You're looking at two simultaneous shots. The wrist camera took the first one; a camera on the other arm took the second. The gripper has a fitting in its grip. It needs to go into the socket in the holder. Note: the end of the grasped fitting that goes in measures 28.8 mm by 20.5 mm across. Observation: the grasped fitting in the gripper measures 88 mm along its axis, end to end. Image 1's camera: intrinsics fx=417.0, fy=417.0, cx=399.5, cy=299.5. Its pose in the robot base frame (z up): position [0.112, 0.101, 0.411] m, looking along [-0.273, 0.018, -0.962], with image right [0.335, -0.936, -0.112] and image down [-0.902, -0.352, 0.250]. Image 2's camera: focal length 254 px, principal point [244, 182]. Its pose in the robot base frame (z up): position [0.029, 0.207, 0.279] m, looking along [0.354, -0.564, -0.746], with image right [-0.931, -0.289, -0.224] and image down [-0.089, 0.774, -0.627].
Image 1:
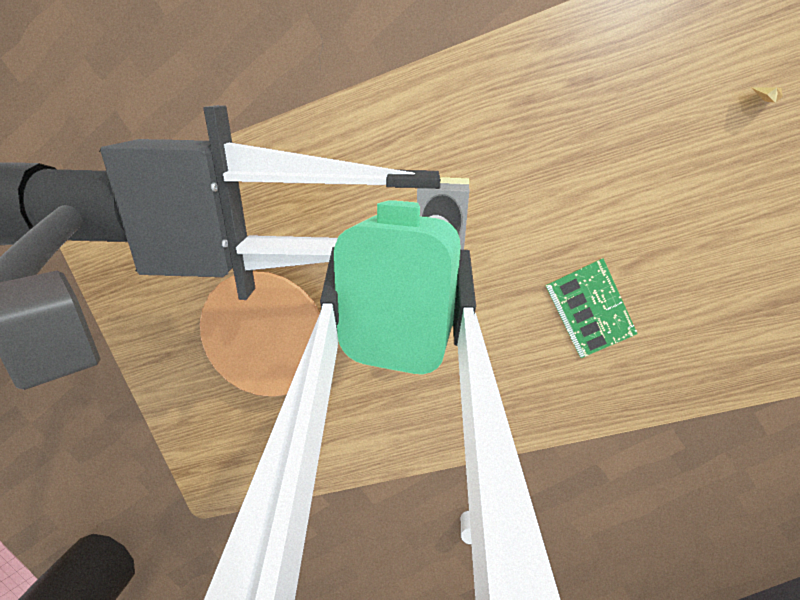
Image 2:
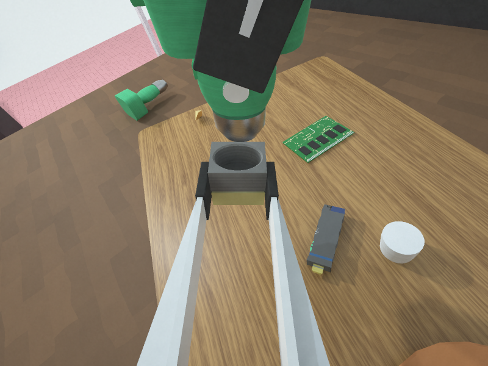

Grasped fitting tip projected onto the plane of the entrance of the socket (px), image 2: [241, 156]
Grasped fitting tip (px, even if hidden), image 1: [438, 237]
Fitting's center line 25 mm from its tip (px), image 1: [428, 251]
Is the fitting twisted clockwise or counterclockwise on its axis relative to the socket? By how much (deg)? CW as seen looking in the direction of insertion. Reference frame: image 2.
0°
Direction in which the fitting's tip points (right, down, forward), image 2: [0.04, 0.51, 0.86]
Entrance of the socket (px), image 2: [237, 156]
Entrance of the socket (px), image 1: [441, 222]
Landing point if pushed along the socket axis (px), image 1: [440, 226]
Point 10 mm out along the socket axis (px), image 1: [440, 228]
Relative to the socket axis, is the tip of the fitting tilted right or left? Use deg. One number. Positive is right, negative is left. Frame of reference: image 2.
+3
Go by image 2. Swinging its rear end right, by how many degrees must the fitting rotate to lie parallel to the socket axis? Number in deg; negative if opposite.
+3
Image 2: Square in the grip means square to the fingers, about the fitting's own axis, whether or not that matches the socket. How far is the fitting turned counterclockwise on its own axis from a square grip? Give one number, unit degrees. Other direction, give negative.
-1
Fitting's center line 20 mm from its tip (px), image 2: [238, 108]
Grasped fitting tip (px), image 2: [240, 133]
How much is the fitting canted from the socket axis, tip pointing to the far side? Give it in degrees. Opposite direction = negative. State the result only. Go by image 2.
+8
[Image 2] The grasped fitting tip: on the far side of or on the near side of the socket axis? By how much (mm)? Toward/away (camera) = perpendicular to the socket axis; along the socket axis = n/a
0 mm
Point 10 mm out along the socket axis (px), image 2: [237, 145]
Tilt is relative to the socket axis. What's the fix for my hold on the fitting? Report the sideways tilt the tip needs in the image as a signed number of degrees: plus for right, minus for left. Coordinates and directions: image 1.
-9°
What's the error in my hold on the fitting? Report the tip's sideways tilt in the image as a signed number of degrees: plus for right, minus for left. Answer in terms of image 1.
9°
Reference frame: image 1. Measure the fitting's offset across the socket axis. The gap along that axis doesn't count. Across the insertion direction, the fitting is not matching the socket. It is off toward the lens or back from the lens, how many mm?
Back from the lens, 2 mm.
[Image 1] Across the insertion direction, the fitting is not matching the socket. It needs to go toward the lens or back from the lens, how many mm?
Toward the lens, 2 mm.
